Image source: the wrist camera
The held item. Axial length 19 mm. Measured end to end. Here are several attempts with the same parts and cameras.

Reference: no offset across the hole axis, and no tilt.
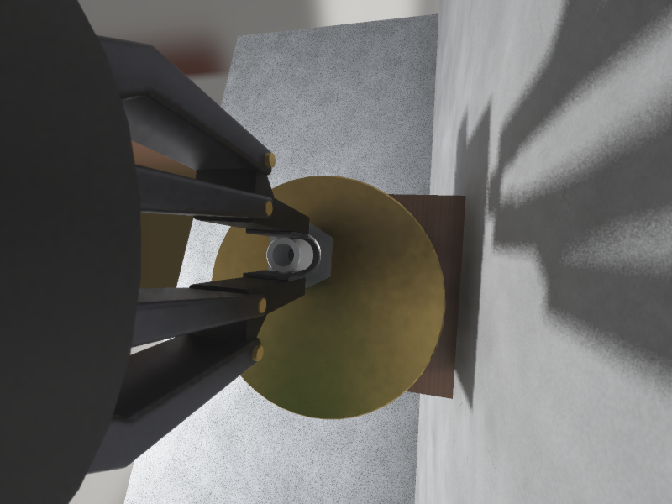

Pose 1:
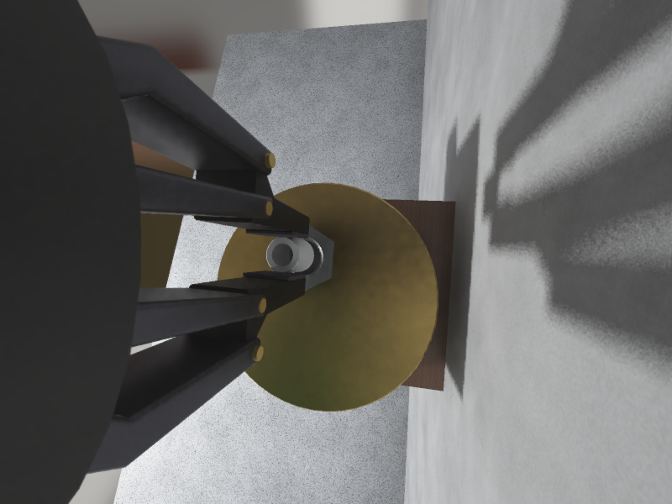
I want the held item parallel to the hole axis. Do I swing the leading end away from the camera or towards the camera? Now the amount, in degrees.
away, 5.0 degrees

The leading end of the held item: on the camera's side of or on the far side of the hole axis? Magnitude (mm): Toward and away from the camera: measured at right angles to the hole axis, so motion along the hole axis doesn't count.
camera's side, 1.9 mm

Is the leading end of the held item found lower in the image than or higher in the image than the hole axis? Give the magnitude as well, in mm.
higher, 1.2 mm

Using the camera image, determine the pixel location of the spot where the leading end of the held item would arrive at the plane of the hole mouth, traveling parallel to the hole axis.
(305, 255)
